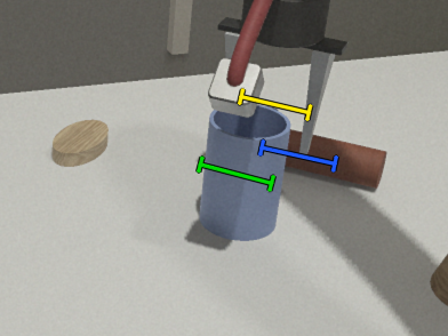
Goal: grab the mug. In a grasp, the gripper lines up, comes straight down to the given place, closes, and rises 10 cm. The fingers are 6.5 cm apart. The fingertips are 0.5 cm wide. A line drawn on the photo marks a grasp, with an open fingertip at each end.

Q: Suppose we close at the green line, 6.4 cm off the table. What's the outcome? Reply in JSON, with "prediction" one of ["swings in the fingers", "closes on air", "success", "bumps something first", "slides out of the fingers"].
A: {"prediction": "slides out of the fingers"}
